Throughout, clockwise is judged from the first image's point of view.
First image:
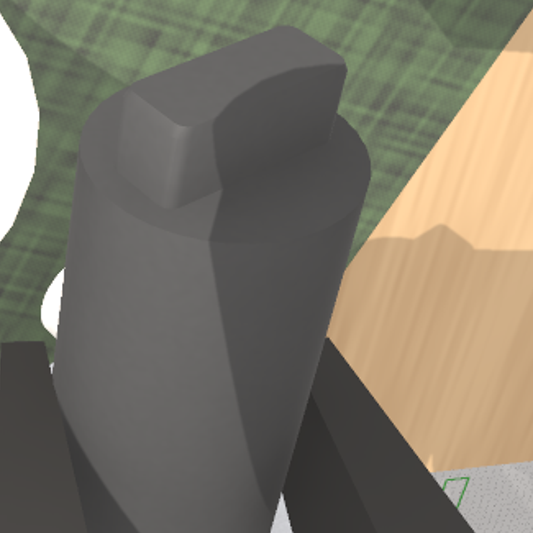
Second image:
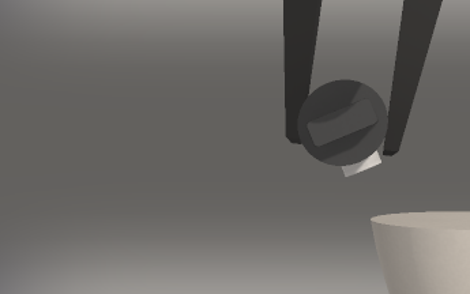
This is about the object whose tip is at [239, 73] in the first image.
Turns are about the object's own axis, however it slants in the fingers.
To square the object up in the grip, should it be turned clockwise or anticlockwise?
Clockwise

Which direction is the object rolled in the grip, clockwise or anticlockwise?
Anticlockwise

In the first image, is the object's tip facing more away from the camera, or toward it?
Toward
